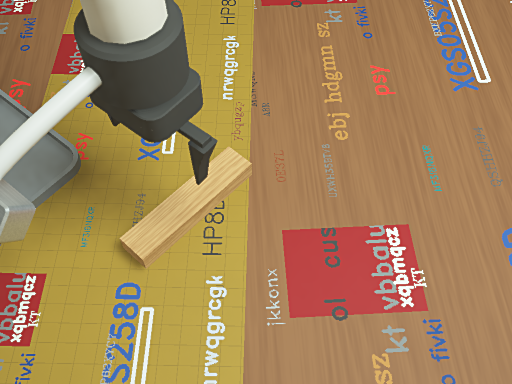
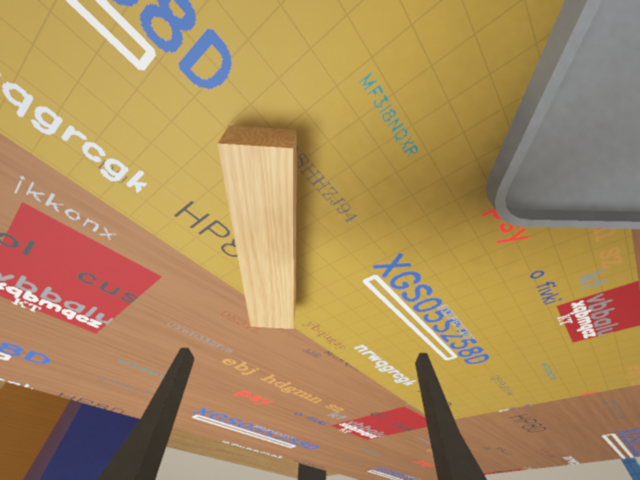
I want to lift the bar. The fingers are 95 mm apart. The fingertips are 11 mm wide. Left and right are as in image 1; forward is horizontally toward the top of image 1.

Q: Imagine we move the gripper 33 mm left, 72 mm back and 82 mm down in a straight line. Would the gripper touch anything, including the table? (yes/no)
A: yes
